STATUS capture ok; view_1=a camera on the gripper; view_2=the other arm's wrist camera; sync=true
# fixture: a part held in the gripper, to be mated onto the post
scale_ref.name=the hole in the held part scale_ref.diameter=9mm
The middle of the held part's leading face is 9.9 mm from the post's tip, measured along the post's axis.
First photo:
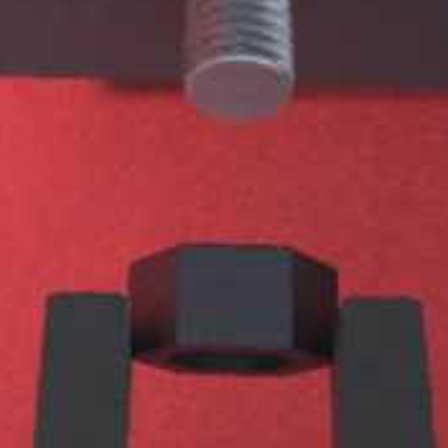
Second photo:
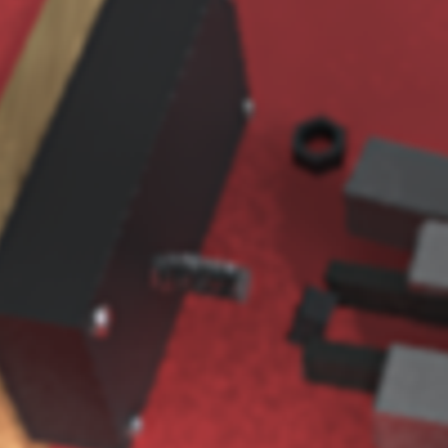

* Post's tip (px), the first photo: (239, 91)
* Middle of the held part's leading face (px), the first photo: (233, 264)
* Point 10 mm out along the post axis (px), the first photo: (239, 210)
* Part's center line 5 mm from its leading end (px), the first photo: (232, 335)
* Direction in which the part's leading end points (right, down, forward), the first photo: [0.03, -0.93, 0.36]
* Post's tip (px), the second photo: (246, 285)
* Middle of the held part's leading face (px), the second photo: (295, 313)
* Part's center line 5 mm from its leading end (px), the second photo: (318, 321)
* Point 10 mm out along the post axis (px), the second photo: (293, 293)
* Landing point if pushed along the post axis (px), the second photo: (249, 305)
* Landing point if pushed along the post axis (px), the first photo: (233, 149)
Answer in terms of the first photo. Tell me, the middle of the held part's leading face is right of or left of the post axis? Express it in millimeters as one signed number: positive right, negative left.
-0.4
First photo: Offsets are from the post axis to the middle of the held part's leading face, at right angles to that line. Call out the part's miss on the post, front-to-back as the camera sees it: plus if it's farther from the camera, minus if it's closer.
+7.1 mm
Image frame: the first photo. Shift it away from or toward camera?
Toward
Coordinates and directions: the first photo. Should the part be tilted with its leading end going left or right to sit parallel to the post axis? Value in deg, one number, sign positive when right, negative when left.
-1
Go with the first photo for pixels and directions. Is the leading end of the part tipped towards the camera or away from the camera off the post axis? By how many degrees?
Towards, 18 degrees
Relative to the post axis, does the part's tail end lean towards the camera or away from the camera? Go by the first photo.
Away
